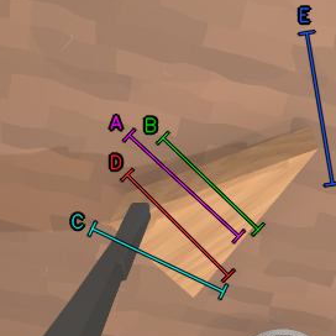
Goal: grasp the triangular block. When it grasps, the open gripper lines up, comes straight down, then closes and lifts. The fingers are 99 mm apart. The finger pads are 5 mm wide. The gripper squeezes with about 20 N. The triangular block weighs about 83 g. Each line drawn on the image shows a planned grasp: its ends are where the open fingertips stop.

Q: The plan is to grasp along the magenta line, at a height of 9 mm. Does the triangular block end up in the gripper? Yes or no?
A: Yes
